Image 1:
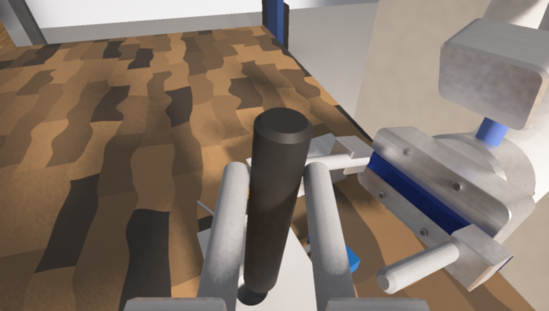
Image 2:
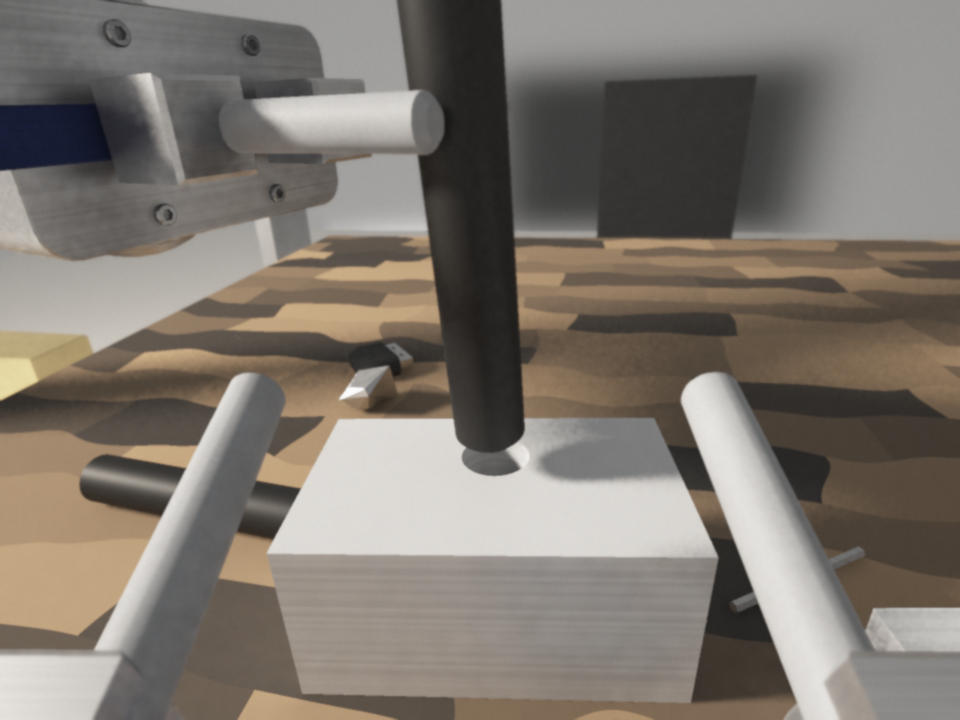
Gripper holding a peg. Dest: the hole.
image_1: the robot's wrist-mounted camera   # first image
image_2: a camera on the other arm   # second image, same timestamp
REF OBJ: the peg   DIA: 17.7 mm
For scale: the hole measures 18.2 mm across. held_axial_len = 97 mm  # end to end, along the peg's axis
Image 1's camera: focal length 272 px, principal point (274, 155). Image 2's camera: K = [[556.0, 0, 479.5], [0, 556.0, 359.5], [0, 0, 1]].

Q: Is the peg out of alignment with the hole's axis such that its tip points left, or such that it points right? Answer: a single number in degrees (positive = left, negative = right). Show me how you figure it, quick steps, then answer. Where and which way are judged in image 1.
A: Tip at (260, 277)
50 mm back along its center line: (269, 218)
If it were straight, that would be at (255, 217)
The difference has a component of 13.9 px right
At about 2.51 px/mm, that's 13.9 / 2.51 = 5.5 mm
Its upper end leans asin(5.5 / 50) = 6° that way, so its tip points left
Answer: 6
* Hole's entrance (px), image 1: (251, 287)
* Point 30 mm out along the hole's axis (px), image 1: (248, 258)
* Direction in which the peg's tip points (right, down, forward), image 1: [-0.11, 0.76, 0.64]
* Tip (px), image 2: (490, 435)
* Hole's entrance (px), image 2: (495, 455)
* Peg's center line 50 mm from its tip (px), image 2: (472, 245)
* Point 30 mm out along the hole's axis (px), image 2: (492, 353)
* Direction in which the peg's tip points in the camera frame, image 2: [0.08, 0.86, 0.50]
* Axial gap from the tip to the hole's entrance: 9.4 mm
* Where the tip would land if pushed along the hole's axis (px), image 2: (491, 466)
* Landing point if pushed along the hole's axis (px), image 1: (260, 285)
